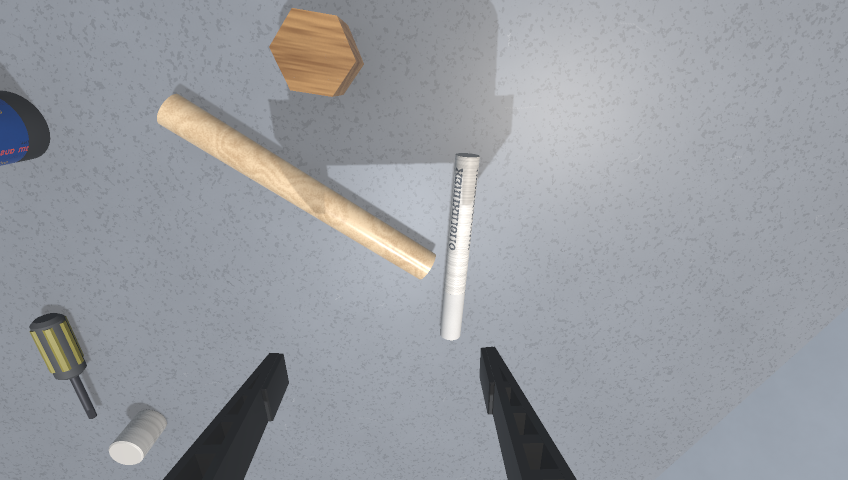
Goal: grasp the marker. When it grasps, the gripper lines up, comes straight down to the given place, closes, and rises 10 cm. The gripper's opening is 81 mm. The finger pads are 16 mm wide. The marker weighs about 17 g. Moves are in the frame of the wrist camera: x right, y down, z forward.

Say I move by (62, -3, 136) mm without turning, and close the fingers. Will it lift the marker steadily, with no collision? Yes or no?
Yes

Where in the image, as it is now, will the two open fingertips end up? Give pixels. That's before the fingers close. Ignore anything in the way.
(430, 305) and (534, 302)

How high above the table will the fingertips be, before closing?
5 mm

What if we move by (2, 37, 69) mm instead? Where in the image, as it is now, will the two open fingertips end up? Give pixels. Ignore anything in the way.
(332, 390) and (467, 386)

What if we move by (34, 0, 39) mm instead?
(379, 343) and (534, 338)

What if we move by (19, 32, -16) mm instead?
(321, 467) and (535, 460)

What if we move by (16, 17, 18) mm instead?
(336, 392) and (509, 386)

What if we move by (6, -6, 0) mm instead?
(300, 353) and (493, 347)

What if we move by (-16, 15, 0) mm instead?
(249, 403) and (443, 397)

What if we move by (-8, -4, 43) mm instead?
(300, 334) and (452, 329)

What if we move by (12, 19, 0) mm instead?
(315, 412) and (508, 406)
